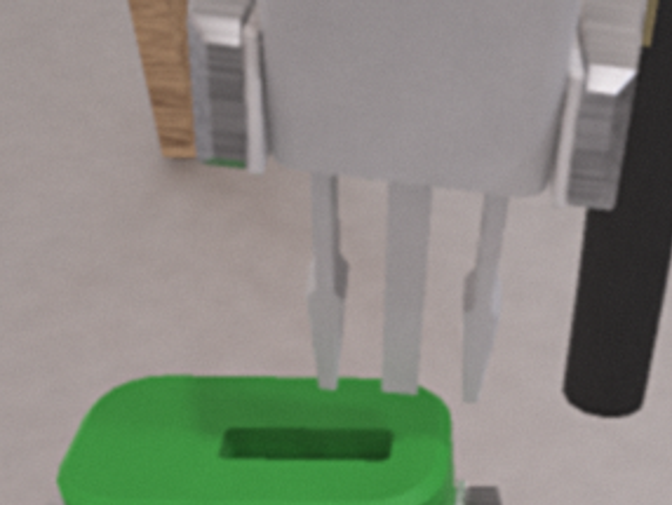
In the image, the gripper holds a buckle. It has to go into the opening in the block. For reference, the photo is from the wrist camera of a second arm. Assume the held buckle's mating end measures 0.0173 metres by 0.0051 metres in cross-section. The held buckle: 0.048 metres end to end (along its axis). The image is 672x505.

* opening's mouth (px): [307, 443]
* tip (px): [401, 375]
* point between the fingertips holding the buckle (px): [412, 125]
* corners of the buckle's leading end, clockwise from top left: [323, 347], [480, 362], [478, 403], [318, 388]
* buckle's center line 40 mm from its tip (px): [420, 24]
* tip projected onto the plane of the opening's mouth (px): [407, 449]
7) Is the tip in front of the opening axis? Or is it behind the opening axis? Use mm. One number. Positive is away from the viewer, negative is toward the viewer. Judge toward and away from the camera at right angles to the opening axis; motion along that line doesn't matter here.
-2.7
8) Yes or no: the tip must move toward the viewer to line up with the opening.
no
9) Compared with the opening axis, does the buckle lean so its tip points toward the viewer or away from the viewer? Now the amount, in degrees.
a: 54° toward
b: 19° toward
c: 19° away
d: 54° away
c
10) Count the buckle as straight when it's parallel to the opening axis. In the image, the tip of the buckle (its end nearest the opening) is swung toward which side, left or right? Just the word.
left
